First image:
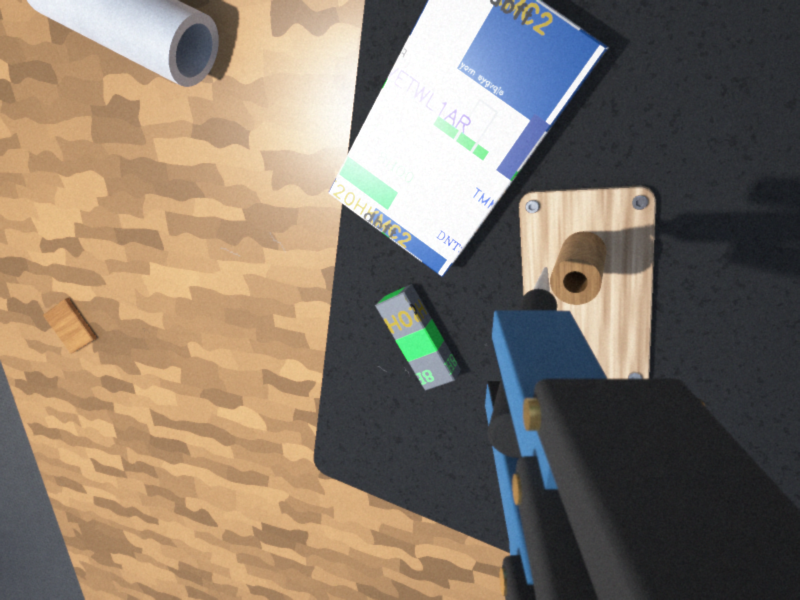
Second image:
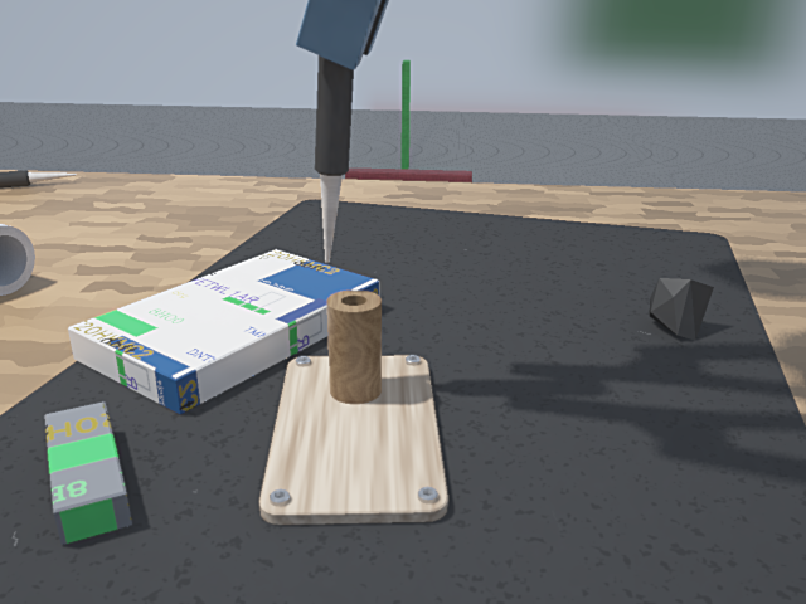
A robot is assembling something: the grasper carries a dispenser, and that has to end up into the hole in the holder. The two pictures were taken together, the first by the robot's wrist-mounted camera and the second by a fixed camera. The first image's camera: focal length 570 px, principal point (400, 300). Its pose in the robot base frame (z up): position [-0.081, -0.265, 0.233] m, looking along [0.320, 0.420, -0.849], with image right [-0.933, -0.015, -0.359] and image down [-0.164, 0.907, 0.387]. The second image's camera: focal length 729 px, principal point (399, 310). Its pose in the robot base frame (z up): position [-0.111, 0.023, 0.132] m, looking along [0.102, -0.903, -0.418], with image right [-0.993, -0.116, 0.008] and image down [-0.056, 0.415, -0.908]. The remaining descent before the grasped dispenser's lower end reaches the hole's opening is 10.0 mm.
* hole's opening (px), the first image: (575, 282)
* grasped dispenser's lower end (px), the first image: (545, 268)
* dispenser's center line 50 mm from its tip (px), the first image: (533, 335)
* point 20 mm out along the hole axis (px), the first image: (569, 304)
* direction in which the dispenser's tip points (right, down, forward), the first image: [0.29, -0.40, 0.87]
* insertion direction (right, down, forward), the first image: [0.36, -0.39, 0.85]
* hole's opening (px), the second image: (353, 300)
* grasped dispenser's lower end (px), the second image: (327, 261)
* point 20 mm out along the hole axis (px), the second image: (352, 241)
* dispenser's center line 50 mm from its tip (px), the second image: (334, 104)
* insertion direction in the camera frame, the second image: [-0.01, 0.91, 0.42]
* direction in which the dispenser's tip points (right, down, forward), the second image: [-0.08, 0.90, 0.42]
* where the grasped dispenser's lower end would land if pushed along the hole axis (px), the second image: (328, 290)
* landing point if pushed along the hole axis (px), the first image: (549, 259)
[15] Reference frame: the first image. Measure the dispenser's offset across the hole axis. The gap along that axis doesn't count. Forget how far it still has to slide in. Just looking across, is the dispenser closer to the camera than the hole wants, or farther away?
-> closer
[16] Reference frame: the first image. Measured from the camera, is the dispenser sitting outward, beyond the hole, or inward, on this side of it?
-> Inward
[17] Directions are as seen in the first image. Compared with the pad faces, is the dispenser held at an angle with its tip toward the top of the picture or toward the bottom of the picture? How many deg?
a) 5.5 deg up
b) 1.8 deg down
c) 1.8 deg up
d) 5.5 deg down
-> d
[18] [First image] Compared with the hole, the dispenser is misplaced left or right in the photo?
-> Left
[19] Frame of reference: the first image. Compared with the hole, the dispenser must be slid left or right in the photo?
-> Right
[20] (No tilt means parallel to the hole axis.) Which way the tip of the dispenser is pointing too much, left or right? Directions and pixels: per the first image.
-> It points too much to the left.
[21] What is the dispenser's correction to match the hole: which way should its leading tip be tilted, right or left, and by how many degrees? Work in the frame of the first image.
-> Right, 4.2 degrees
